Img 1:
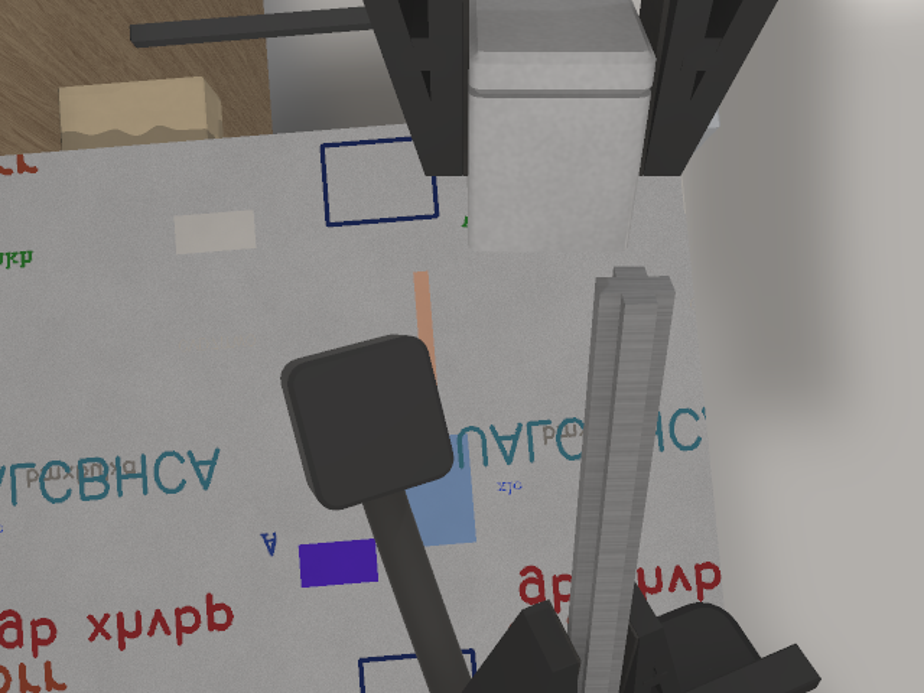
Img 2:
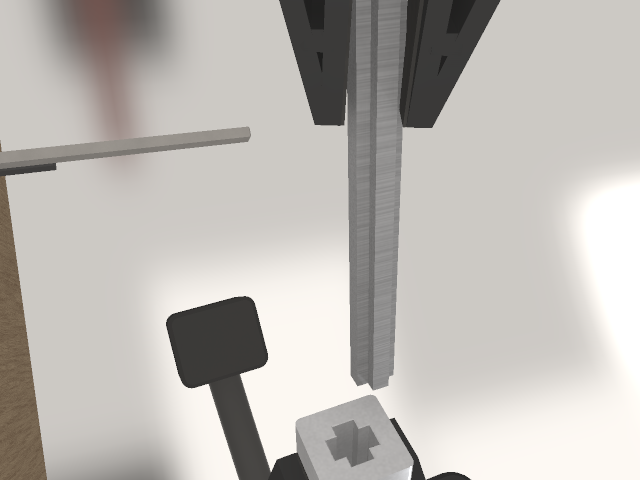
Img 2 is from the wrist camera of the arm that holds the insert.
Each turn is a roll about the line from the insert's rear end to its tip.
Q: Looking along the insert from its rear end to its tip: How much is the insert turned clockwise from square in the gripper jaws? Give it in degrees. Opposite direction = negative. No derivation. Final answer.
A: -21
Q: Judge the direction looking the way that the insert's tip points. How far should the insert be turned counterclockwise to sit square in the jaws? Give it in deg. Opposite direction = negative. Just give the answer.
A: -21
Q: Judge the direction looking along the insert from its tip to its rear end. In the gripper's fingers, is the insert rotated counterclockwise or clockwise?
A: clockwise
